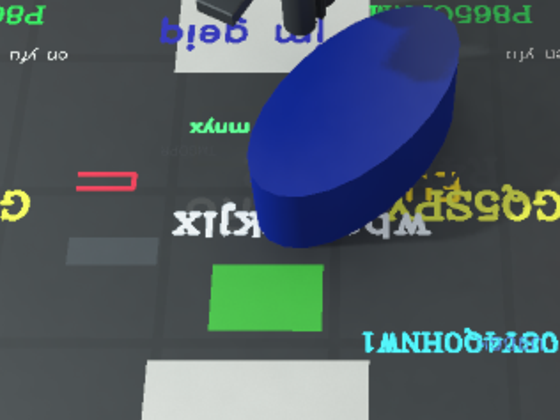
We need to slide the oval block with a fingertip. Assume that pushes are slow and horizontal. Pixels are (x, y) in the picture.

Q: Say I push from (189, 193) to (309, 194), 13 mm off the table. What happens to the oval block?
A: It slides, and turns counterclockwise by about 20° (seen from above).
